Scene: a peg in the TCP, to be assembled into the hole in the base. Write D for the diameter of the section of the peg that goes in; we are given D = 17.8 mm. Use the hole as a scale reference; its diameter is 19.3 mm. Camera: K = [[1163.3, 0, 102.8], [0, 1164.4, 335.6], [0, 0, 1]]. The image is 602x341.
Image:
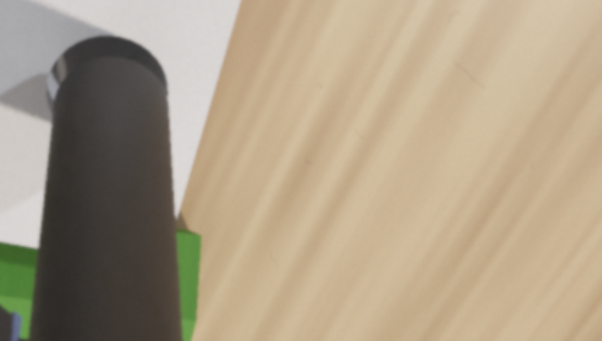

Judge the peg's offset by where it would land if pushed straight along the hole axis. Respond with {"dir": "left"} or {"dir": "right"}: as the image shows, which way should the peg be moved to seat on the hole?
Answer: {"dir": "left"}
